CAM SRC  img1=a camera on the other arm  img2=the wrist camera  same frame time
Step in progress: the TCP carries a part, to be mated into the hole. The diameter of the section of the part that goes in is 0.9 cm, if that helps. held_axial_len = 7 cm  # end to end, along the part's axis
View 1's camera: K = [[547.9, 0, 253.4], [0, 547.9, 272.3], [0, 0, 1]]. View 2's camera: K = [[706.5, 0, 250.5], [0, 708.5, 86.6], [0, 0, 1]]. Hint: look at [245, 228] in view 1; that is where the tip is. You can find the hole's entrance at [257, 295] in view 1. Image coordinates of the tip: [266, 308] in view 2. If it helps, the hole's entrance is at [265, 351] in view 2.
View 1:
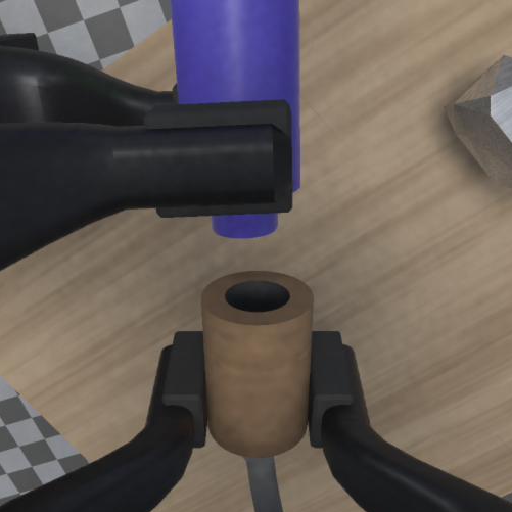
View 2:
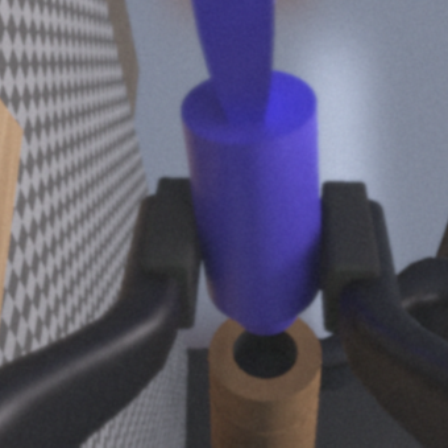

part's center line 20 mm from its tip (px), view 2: [256, 193]
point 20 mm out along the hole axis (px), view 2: [268, 245]
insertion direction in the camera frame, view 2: [-0.01, 0.87, 0.50]
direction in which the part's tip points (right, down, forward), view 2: [0.07, 0.85, 0.53]
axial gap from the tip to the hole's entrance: 10.3 mm
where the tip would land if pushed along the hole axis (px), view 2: [264, 360]
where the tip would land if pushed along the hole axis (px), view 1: [245, 295]
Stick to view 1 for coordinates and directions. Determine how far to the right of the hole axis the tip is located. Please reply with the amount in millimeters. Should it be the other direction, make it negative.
-1.6
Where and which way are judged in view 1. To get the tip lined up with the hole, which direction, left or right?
right
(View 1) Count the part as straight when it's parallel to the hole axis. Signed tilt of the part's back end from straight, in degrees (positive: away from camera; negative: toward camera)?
+5°
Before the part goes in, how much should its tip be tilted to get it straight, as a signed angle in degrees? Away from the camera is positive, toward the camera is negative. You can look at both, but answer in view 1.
+5°
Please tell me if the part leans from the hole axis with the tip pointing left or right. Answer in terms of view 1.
right
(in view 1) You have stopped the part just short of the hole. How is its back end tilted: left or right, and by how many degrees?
Left, 2°
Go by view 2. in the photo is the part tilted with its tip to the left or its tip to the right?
right
